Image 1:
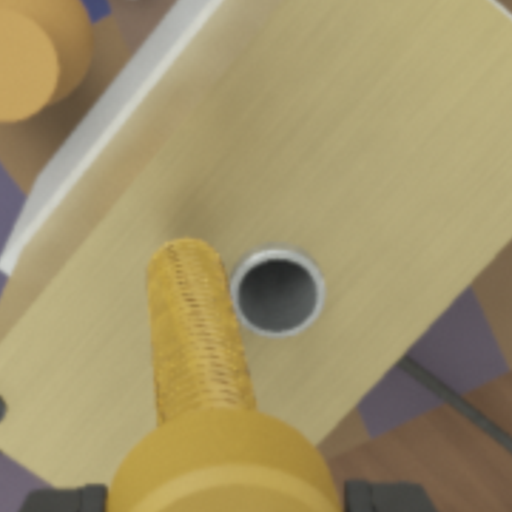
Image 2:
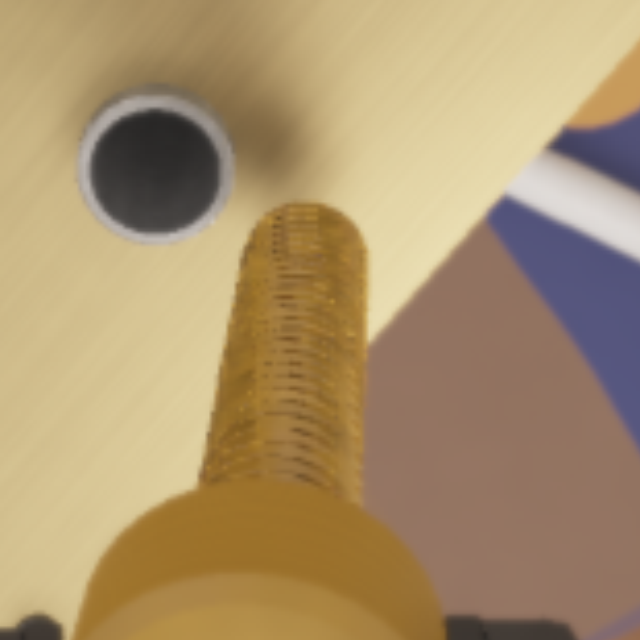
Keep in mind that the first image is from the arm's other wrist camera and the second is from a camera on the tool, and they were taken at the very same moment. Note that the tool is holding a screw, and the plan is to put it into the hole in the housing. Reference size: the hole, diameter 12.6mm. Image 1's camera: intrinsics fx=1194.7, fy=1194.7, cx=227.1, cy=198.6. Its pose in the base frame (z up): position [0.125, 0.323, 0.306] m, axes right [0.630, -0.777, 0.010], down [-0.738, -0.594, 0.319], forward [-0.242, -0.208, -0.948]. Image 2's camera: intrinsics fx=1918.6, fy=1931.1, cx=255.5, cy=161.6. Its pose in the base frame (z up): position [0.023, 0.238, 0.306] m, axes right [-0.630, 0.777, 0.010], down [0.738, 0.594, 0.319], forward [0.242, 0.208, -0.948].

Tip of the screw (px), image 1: (185, 273)
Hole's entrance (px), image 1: (277, 295)
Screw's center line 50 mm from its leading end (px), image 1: (211, 441)
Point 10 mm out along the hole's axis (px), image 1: (280, 322)
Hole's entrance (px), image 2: (155, 172)
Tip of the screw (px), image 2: (306, 258)
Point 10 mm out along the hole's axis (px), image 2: (150, 208)
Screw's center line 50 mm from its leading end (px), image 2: (274, 532)
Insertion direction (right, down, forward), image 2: [-0.01, -0.32, 0.95]
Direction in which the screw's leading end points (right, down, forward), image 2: [0.07, -0.33, 0.94]
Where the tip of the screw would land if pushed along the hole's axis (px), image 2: (303, 234)
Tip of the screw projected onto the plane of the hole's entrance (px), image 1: (186, 258)
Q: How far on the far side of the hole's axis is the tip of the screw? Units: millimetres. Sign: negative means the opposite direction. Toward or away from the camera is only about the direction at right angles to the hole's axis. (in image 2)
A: 6.1
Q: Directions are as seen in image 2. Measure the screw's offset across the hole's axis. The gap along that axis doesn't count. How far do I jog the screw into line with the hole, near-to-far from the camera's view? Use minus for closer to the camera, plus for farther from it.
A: -6.1 mm
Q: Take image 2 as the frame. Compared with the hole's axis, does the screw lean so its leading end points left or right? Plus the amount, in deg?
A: Right, 4.5°
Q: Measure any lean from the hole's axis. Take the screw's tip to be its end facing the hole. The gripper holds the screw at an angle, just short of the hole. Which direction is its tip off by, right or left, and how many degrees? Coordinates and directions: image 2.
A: Right, 4.5 degrees
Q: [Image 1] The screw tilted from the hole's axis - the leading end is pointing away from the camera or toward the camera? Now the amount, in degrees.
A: Away, 0.3°
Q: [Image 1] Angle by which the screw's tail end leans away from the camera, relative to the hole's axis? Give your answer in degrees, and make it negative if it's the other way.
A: -0.3
